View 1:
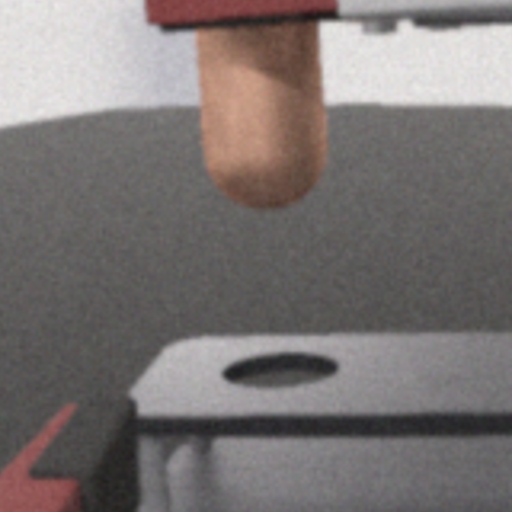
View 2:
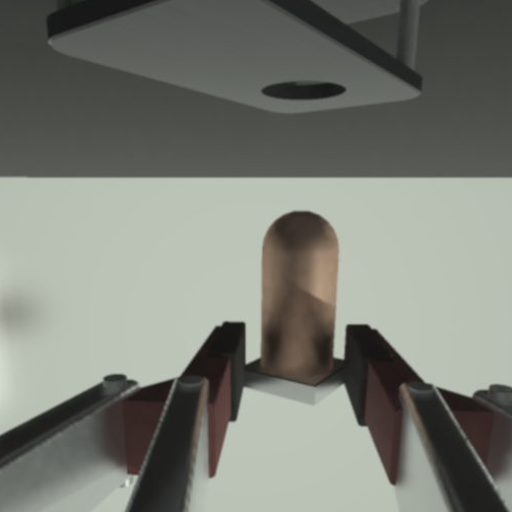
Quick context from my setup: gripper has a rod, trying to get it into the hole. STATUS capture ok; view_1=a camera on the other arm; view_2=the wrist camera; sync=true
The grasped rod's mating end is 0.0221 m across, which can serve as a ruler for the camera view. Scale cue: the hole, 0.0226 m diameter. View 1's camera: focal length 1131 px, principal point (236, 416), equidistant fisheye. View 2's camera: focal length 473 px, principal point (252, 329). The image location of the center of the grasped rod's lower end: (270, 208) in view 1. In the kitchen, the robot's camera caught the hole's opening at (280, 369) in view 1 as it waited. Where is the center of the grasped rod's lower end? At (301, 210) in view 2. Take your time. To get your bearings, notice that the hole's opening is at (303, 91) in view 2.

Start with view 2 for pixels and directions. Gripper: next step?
Move the rod 0.6 mm to the left and 0.7 mm further from the camera. Then guide it straight in.
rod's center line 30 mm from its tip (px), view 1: (258, 43)
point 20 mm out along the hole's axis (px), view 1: (273, 266)
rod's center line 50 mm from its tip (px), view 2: (296, 377)
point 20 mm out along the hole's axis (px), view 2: (300, 170)
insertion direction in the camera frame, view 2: [0.01, -0.97, -0.26]
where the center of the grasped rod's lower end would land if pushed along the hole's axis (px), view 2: (305, 90)
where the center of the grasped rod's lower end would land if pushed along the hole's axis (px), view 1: (281, 370)
